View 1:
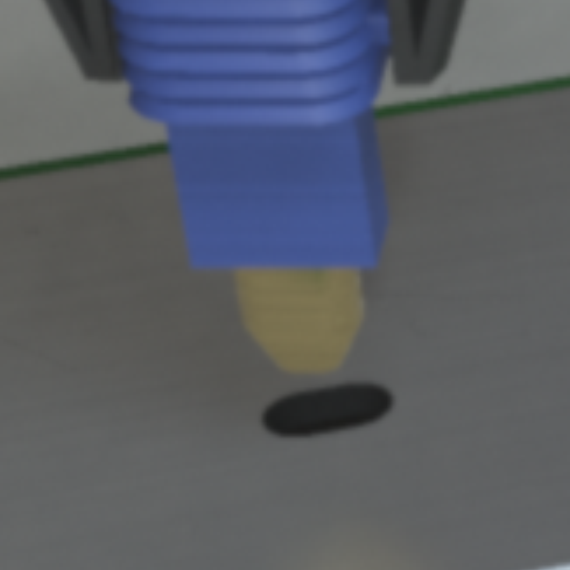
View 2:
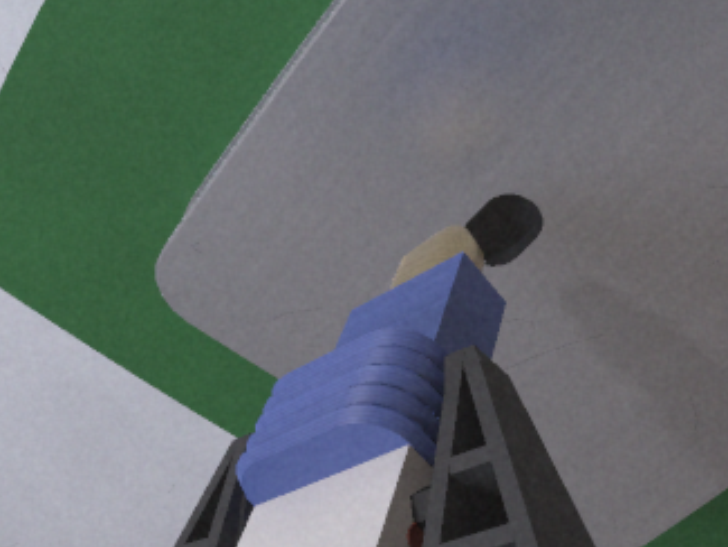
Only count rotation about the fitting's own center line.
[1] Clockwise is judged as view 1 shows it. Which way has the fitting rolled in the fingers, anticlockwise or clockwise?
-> Anticlockwise
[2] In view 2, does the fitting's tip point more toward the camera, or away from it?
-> Away
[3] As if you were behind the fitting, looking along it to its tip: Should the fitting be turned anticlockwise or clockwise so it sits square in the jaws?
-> Clockwise
